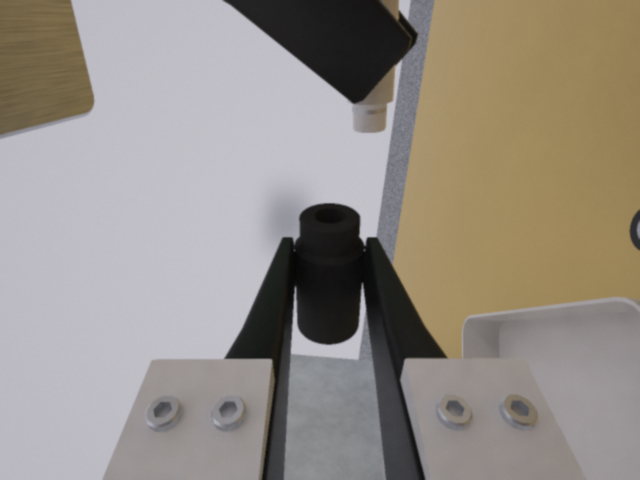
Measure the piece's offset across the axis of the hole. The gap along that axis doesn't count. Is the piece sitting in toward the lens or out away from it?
out
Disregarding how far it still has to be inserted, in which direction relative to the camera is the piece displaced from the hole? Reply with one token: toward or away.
away
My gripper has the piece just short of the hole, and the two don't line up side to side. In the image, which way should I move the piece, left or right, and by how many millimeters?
Left, 8.2 mm
